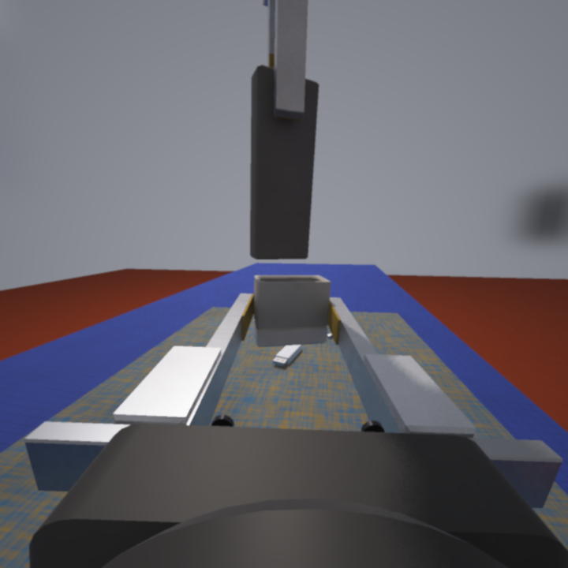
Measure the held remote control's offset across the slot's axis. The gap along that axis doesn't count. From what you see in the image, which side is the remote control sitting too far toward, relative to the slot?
The left

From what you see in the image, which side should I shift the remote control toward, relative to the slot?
The right

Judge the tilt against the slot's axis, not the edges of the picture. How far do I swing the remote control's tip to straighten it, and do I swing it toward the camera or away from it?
1.8°, toward the camera

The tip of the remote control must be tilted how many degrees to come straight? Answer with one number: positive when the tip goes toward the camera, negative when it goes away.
+1.8°

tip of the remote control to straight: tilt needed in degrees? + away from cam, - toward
-1.8°
